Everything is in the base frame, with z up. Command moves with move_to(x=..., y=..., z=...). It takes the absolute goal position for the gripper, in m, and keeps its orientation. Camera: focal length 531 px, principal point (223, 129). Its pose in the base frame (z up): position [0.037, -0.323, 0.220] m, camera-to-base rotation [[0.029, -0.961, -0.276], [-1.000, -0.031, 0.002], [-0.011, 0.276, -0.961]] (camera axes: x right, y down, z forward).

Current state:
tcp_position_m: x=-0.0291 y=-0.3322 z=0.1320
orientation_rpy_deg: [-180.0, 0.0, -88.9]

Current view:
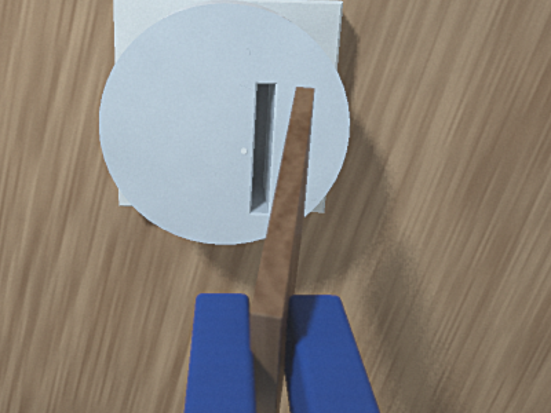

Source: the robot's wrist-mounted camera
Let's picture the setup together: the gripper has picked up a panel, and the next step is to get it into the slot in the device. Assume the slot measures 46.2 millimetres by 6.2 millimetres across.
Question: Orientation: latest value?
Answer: [-180.0, 0.0, -88.9]
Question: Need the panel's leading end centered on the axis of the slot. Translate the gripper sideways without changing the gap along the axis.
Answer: move_to(x=-0.0377, y=-0.3239, z=0.1320)
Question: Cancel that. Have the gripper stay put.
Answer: move_to(x=-0.0291, y=-0.3322, z=0.1320)
